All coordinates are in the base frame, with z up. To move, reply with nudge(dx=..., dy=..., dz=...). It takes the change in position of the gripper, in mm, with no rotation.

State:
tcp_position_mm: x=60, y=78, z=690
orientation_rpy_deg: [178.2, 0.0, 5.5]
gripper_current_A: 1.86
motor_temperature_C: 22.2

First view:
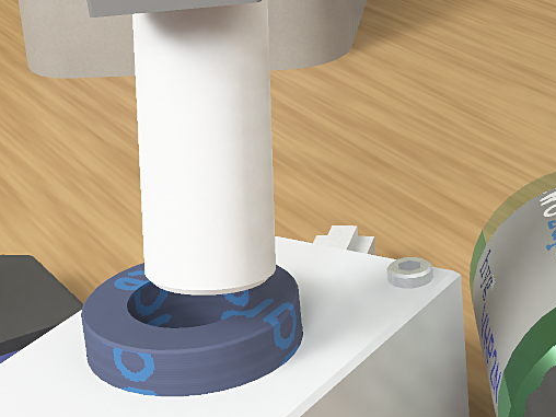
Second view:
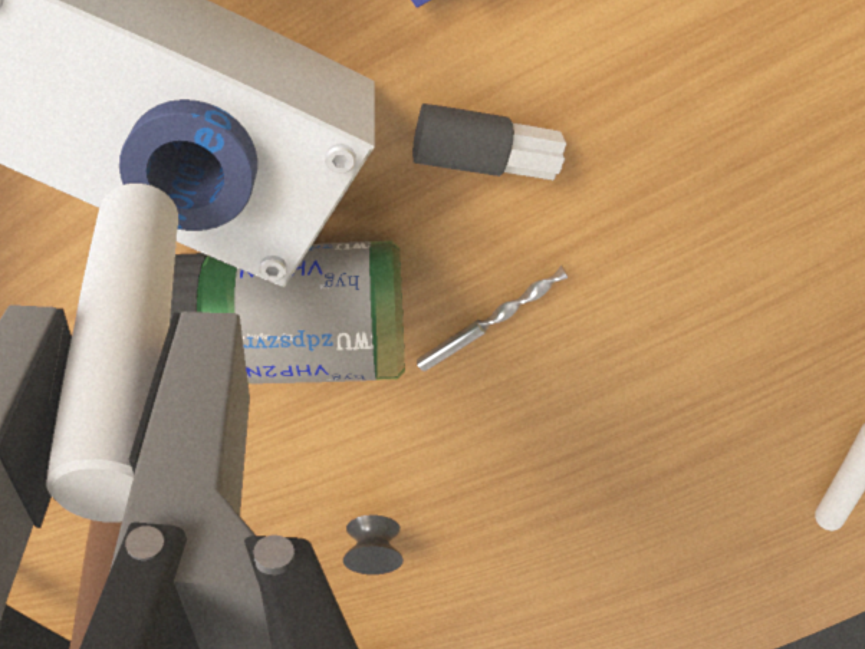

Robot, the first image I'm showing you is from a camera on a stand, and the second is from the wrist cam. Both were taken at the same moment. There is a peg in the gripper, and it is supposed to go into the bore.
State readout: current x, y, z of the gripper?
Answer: x=60, y=78, z=690

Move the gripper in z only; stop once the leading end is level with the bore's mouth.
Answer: nudge(dx=0, dy=0, dz=-8)
